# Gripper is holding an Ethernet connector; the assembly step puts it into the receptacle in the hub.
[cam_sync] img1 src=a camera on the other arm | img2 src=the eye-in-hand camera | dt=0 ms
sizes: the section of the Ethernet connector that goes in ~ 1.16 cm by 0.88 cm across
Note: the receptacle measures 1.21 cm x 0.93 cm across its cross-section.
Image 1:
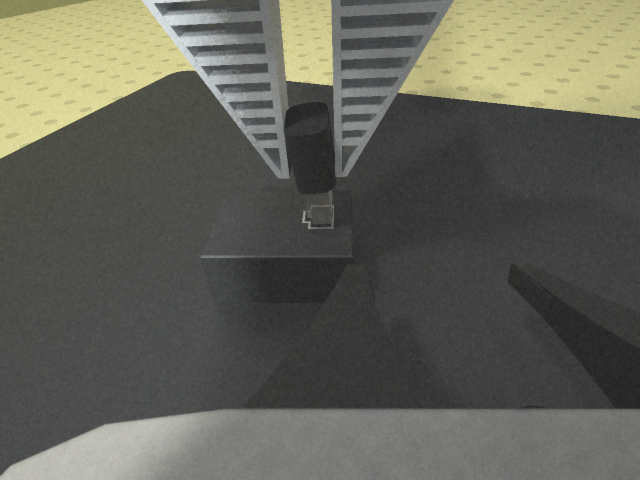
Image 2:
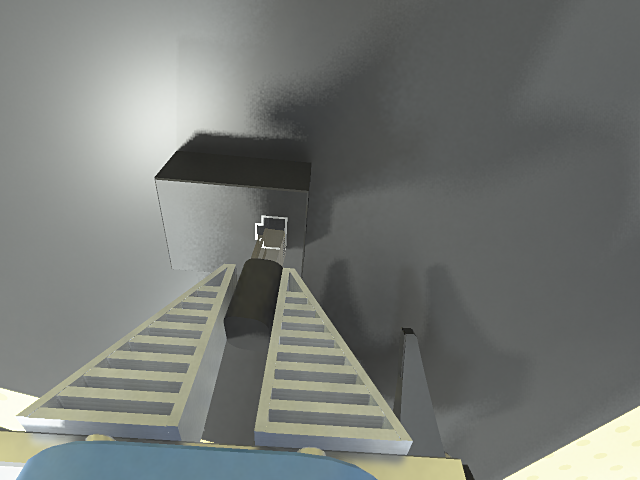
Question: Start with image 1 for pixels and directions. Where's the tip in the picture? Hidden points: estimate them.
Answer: (323, 212)
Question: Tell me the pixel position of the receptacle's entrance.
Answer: (321, 216)
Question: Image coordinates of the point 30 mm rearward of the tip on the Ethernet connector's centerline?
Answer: (309, 136)
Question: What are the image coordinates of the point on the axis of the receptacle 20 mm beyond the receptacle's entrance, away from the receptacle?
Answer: (318, 165)
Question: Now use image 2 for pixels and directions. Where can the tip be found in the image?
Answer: (275, 241)
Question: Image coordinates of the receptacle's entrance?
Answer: (274, 233)
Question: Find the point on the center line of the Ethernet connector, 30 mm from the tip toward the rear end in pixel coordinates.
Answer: (252, 316)
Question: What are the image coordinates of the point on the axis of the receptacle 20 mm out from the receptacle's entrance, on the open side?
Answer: (265, 271)
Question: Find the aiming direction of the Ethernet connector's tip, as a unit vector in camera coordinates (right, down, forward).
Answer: [0.13, -0.69, 0.71]
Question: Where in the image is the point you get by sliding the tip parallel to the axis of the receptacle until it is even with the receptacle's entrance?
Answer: (276, 236)
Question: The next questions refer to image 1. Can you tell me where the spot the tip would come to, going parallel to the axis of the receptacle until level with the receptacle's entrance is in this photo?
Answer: (323, 219)
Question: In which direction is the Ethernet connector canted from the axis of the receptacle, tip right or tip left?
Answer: Right
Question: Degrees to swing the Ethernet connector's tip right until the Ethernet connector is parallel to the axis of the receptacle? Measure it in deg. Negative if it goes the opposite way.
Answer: -6
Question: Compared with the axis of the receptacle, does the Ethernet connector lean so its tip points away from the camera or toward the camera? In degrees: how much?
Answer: Away, 8°
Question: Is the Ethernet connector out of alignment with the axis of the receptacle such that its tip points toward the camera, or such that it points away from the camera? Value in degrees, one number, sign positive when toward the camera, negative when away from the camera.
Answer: -8
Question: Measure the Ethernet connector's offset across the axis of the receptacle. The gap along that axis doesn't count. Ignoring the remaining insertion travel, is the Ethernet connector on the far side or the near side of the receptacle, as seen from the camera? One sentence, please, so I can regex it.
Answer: It is on the near side.
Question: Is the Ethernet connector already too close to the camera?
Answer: Yes
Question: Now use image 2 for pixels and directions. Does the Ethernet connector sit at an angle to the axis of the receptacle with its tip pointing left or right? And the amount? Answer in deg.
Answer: Right, 4°
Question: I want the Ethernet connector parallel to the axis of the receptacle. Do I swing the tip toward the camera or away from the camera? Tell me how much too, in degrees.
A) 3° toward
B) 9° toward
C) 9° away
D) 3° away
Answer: C
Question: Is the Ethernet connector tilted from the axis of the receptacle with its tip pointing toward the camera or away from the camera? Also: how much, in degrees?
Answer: Toward, 9°
